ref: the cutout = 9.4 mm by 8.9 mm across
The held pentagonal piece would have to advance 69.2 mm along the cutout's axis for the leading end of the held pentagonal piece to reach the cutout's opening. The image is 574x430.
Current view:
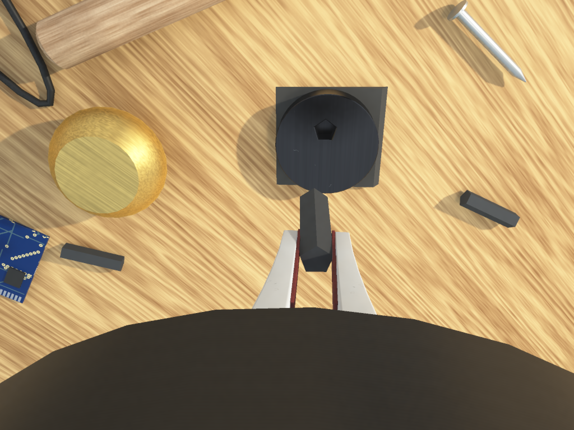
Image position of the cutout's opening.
(325, 130)
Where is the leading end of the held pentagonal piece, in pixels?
(313, 200)
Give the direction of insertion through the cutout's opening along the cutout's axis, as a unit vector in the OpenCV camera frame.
[0.07, -0.44, 0.90]
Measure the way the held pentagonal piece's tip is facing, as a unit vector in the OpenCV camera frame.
[0.03, -0.53, 0.85]
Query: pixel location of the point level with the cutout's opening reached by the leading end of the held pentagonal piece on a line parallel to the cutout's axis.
(317, 135)
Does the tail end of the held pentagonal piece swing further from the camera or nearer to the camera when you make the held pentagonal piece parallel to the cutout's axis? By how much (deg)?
6° nearer
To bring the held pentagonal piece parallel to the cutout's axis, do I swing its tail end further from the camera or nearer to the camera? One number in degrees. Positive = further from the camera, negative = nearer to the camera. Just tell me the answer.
-6
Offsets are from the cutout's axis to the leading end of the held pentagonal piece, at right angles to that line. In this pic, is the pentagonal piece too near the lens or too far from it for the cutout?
Too far
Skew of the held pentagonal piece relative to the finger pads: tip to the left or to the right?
Left
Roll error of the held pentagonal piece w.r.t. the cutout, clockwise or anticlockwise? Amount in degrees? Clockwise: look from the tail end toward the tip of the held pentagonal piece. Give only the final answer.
0°
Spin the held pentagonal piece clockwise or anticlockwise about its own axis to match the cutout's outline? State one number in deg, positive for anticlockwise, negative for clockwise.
0
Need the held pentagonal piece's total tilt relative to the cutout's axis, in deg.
6
